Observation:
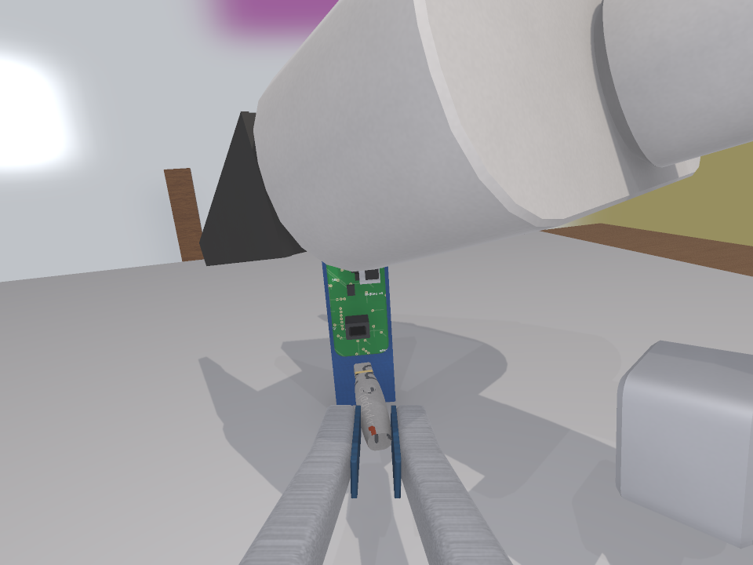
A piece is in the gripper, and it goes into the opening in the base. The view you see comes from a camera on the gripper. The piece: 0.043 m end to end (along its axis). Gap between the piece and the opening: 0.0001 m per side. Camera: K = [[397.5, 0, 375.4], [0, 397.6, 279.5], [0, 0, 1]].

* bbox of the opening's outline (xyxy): [349, 326, 365, 335]
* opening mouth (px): (357, 331)

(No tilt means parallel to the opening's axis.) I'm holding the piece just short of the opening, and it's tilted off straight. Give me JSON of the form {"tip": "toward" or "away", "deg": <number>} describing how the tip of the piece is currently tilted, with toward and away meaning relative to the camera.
{"tip": "toward", "deg": 5}

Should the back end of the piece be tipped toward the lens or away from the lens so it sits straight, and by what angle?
Toward the lens, 5°
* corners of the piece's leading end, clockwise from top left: (354, 364), (369, 362), (369, 369), (354, 370)
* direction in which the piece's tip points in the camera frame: [-0.16, -0.36, 0.92]
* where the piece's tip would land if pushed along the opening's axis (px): (360, 341)

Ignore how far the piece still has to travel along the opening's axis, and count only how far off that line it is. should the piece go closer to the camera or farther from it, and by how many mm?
closer to the camera, 5.4 mm

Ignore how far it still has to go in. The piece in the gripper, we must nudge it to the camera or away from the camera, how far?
To the camera, 5.4 mm.

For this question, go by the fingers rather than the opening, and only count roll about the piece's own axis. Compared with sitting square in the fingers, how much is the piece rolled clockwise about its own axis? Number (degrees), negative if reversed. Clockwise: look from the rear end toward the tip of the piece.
-3
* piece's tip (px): (362, 366)

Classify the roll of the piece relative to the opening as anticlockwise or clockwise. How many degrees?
0°
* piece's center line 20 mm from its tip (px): (369, 396)

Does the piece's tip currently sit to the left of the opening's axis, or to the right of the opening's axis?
right

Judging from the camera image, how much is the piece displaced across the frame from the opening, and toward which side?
0.9 mm toward the right

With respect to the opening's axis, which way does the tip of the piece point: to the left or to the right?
left

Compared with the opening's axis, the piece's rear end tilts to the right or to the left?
right
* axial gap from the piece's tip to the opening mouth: 24.6 mm
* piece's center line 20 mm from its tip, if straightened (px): (364, 392)
